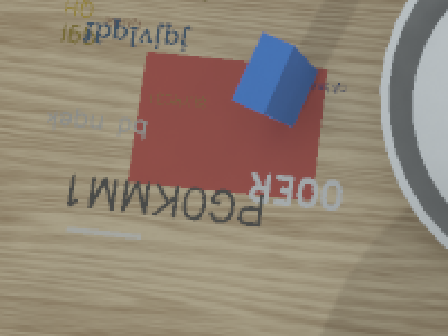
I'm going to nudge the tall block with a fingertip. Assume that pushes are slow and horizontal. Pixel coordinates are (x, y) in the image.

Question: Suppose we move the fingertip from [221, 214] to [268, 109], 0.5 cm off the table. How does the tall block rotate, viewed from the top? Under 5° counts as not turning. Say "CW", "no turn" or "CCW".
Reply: CW
